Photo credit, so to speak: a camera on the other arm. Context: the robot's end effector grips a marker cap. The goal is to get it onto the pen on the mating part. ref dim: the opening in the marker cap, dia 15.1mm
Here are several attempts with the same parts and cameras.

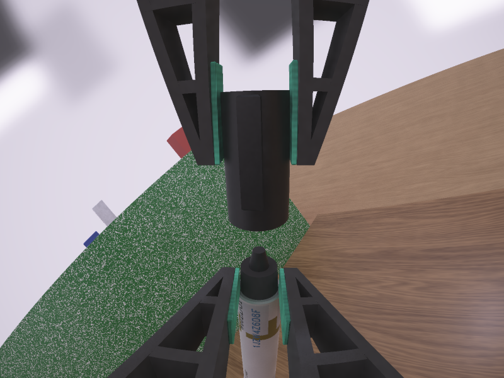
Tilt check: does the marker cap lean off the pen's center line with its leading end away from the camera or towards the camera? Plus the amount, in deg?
0.0°
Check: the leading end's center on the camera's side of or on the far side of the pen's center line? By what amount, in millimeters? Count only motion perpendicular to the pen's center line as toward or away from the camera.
0 mm
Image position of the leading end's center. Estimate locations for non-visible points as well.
(258, 216)

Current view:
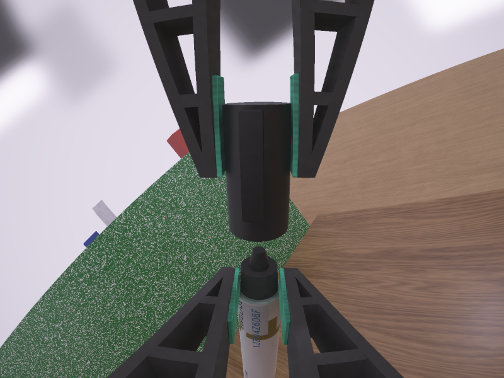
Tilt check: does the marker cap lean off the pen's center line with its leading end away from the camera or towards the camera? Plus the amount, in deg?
0.0°
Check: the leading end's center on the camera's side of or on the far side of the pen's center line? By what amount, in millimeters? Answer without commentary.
0 mm
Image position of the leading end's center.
(258, 226)

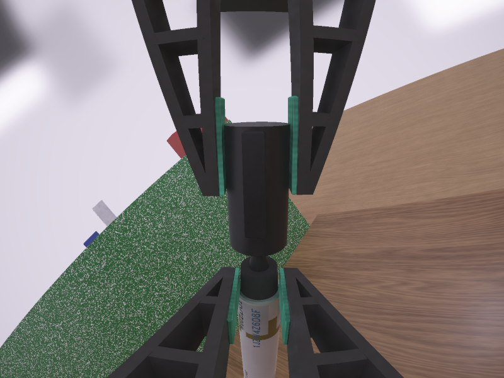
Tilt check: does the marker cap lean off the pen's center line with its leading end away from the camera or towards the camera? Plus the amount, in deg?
Towards, 2.9°
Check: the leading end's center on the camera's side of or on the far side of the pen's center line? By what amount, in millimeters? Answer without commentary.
0 mm
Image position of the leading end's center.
(258, 241)

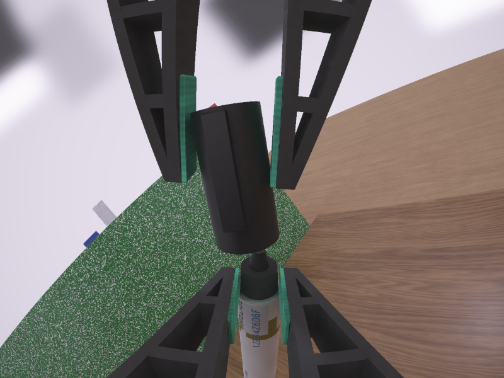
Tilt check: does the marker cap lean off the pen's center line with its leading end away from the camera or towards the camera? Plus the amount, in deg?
Towards, 6.8°
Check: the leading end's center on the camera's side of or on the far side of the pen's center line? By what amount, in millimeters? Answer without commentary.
Camera's side, 7 mm
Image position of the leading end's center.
(247, 238)

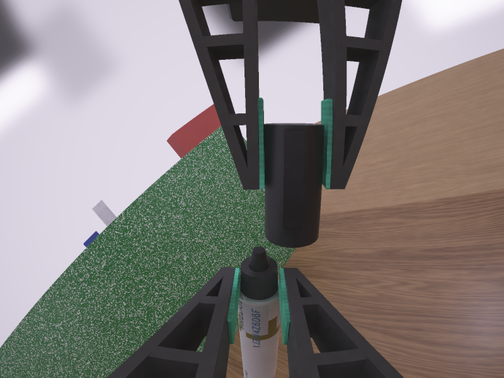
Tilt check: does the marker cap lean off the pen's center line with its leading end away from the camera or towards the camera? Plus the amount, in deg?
Towards, 5.2°
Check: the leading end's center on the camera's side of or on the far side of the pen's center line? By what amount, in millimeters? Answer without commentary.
Far side, 6 mm
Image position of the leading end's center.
(291, 235)
